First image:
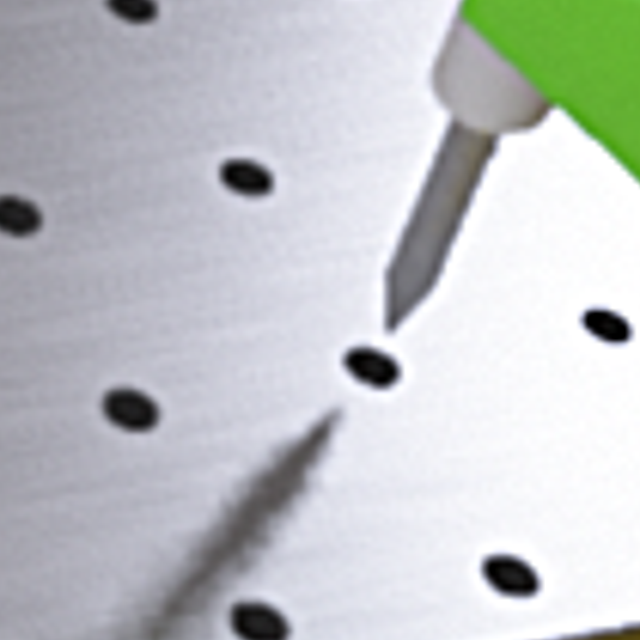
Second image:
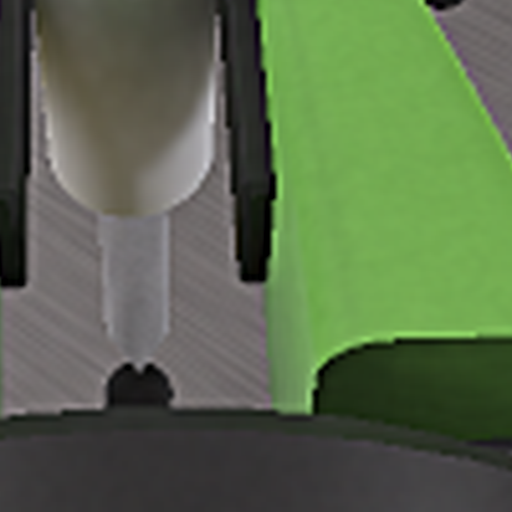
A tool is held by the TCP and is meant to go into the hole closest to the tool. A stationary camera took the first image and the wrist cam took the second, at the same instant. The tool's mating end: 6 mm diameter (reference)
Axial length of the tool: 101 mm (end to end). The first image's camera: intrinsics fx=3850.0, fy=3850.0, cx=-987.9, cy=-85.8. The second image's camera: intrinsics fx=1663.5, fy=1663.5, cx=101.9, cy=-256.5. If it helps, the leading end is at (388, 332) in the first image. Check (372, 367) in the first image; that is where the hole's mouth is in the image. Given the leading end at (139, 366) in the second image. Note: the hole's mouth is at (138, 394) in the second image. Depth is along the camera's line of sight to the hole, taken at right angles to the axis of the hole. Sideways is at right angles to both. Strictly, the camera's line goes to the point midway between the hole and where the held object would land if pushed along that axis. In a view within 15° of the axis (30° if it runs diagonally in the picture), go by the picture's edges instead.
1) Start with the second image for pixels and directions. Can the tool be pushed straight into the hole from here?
Yes. It's lined up and straight, so guide it straight in.
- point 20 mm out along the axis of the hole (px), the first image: (421, 253)
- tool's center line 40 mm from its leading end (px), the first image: (490, 93)
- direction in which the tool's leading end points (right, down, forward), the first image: [-0.04, 0.74, 0.68]
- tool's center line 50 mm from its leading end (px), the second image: (128, 75)
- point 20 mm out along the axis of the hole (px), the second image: (135, 299)
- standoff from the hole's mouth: 6.2 mm
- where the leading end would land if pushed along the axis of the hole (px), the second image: (140, 394)
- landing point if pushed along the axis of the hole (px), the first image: (373, 366)
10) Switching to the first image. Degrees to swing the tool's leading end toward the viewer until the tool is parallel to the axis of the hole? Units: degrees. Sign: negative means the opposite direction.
0
